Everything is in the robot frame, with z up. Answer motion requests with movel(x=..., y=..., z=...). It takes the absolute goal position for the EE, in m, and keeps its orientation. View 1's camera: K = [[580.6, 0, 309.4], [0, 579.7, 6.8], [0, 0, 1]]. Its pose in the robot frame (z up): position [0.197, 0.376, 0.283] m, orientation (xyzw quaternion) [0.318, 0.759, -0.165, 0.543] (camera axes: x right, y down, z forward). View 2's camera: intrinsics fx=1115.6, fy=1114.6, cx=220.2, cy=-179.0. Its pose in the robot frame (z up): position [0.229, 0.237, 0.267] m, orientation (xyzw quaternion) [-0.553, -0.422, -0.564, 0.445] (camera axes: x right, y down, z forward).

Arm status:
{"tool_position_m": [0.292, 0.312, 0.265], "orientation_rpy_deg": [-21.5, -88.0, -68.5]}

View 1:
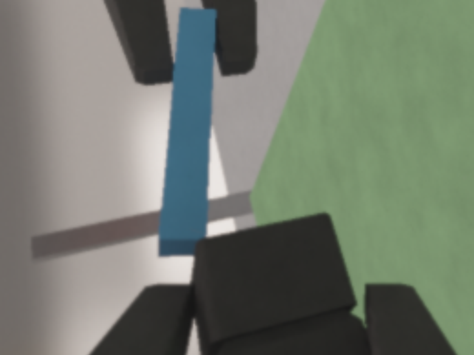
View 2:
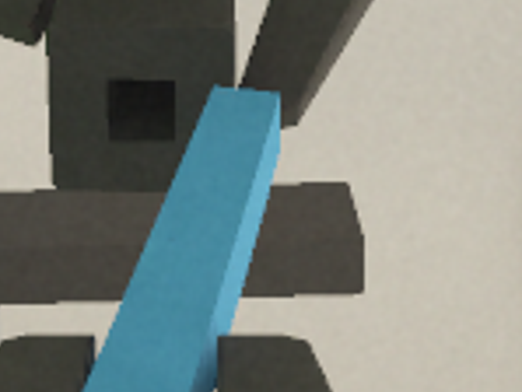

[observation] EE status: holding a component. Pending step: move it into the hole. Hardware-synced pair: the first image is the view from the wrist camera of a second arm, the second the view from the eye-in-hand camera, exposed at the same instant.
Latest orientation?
[-21.5, -88.0, -68.5]
